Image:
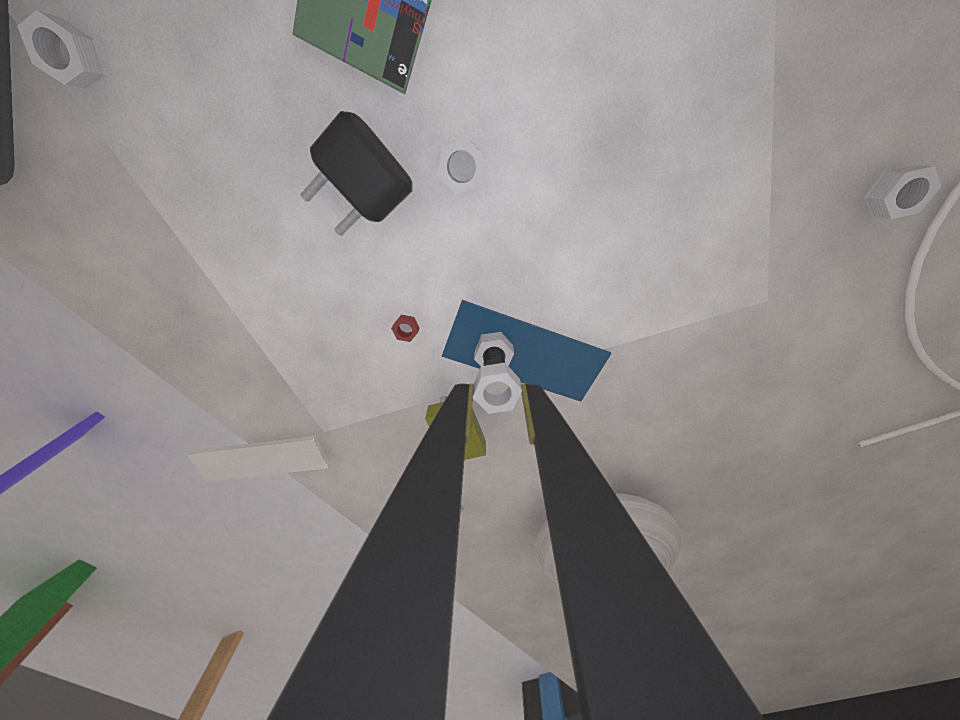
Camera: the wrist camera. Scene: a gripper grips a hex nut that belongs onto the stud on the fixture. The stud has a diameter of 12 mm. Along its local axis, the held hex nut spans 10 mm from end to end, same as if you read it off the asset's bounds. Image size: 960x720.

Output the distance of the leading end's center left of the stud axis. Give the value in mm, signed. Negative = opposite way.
0
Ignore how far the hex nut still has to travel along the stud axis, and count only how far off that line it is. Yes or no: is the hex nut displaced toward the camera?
Yes
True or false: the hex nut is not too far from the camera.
True
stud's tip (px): (494, 369)
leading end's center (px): (496, 382)
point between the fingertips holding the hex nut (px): (497, 387)
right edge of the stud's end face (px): (505, 368)
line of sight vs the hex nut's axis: 30°
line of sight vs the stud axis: 31°
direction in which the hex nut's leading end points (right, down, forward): [-0.02, -0.44, 0.90]
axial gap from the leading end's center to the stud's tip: 20 mm
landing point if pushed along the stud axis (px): (495, 360)
